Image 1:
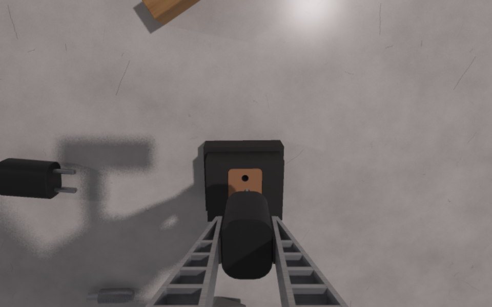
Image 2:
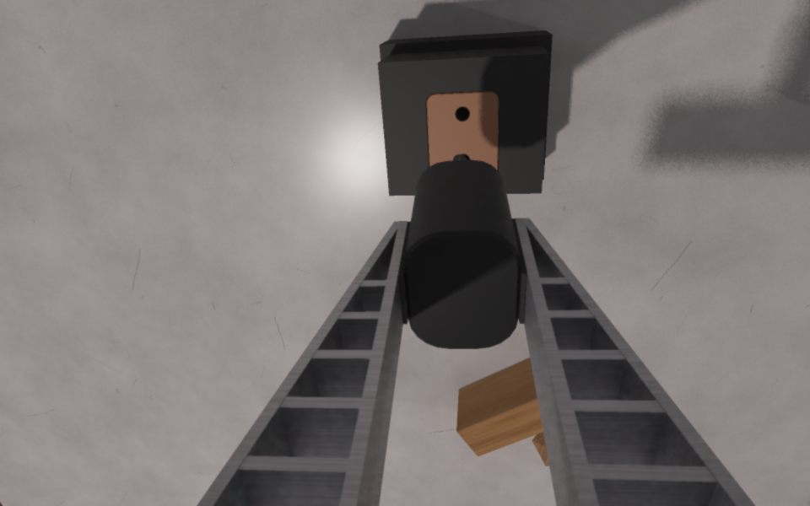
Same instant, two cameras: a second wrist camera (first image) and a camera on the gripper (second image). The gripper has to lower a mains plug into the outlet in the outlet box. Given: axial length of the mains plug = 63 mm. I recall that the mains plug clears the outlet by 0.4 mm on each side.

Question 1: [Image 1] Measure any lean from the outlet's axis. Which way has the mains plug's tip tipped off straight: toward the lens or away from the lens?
Away from the lens, by 4°.

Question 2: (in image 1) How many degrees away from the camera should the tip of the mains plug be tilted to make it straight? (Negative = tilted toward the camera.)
-4°

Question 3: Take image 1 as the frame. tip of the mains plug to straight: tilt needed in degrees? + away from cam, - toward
-4°

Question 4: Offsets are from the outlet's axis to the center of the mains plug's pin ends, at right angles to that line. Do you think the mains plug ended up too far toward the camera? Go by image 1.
Yes

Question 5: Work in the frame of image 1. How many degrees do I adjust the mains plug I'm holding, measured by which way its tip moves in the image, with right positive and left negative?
-2°
